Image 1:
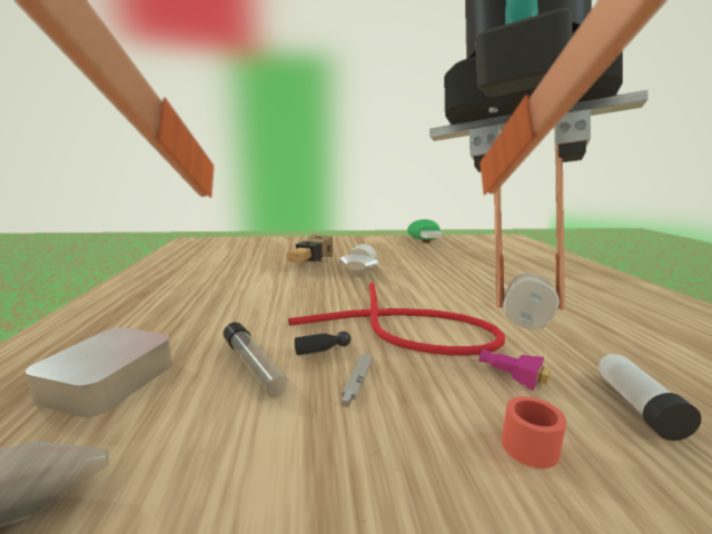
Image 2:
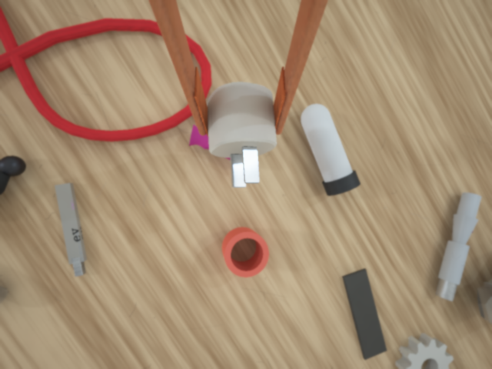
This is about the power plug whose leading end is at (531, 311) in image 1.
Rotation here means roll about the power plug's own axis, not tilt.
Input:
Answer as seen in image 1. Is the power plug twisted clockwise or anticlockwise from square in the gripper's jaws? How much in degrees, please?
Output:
clockwise, 25°

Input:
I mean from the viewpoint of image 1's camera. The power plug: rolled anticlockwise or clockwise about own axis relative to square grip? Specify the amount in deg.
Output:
clockwise, 25°

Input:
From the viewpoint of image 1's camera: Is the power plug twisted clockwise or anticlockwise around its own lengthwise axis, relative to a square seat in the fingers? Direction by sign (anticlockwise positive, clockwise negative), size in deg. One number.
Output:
-25

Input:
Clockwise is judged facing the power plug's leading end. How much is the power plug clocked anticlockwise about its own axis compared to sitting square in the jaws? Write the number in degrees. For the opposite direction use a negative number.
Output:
-25
